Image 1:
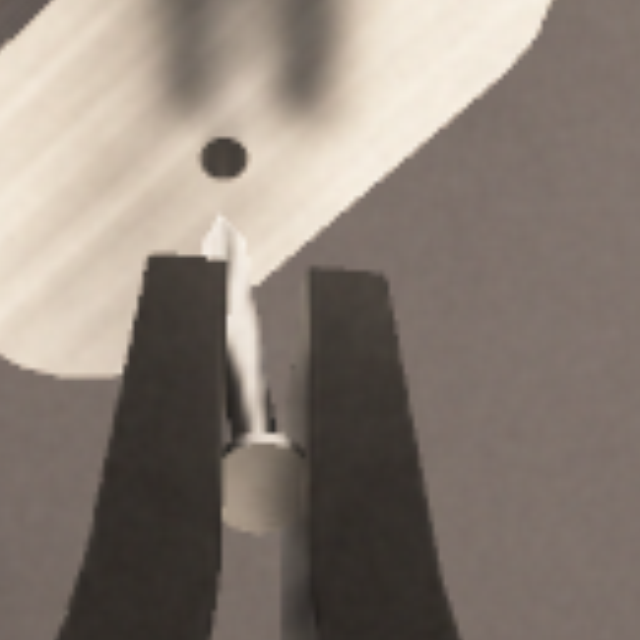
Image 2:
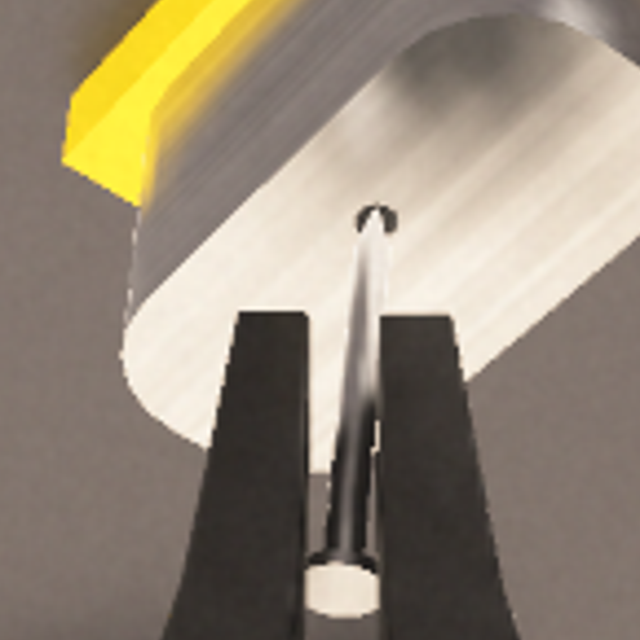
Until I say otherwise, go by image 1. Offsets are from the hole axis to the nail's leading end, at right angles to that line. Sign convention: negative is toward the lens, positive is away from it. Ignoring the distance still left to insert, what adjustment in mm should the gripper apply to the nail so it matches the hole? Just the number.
-3
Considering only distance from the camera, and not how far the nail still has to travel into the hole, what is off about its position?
It is too far from the camera
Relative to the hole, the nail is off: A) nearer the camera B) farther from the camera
B
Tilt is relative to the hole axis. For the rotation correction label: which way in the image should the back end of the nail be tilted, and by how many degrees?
Left, 4°
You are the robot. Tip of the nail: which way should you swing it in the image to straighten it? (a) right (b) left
a
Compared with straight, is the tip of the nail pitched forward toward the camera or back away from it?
The tip is pitched back away from the camera.
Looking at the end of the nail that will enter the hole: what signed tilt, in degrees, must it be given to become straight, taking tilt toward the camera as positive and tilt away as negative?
6°
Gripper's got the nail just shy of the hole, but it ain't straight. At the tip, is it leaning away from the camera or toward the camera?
Away
